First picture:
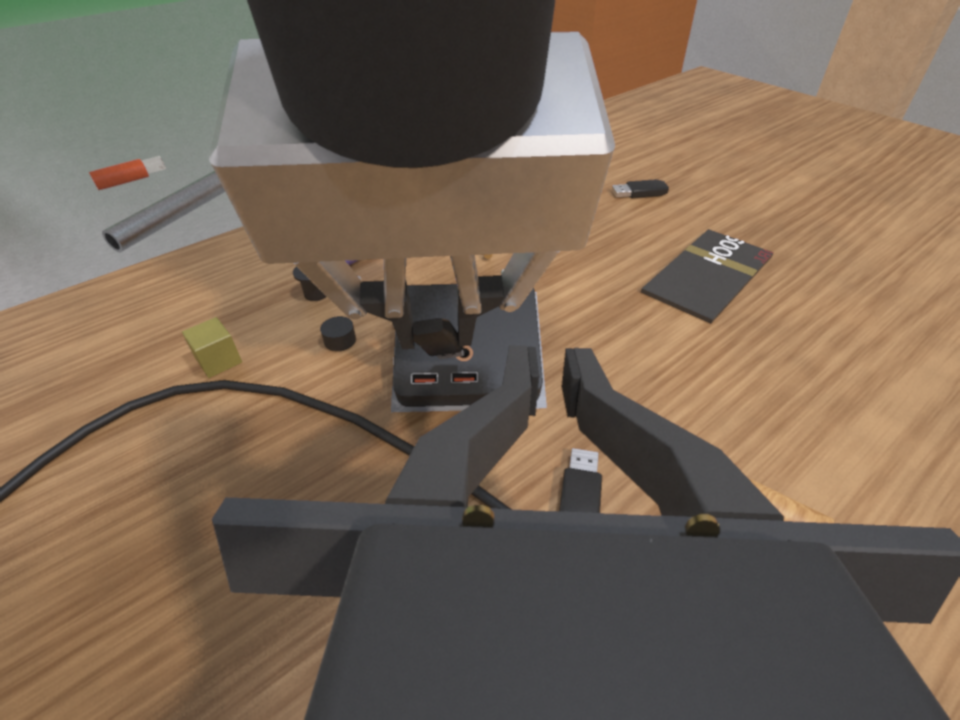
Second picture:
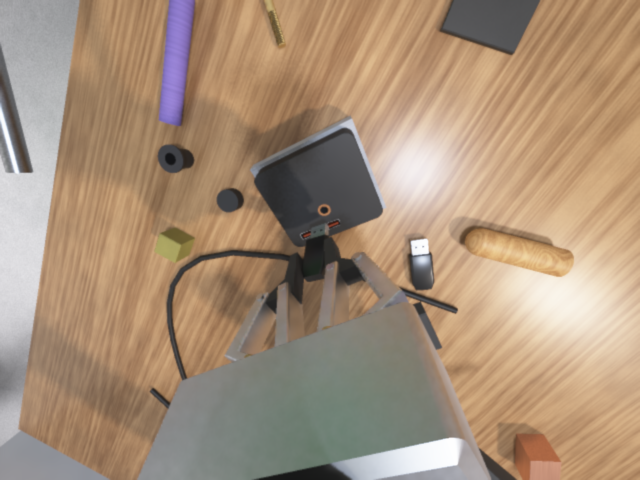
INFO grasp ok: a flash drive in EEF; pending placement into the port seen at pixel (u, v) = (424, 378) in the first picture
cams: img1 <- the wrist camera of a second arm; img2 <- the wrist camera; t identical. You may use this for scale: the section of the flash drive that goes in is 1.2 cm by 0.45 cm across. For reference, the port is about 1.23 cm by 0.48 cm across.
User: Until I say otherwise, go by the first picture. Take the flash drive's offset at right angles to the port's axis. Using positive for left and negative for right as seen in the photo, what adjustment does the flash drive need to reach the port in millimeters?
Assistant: +14.8 mm
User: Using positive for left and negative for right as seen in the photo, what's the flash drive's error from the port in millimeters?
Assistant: -14.8 mm
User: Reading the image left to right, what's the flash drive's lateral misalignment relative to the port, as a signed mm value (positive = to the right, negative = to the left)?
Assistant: +14.8 mm
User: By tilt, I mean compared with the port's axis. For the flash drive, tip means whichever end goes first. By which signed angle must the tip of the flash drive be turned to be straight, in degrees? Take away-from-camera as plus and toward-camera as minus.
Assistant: -11°
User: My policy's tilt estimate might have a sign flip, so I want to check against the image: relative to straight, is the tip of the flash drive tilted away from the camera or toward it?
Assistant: The tip is tilted away from the camera.
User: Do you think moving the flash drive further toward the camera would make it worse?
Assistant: No
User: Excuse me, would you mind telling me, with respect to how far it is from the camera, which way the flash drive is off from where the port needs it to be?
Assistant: Too far from the camera
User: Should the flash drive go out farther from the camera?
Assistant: No
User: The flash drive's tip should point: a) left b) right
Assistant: a
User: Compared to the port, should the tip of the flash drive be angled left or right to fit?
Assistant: Left.
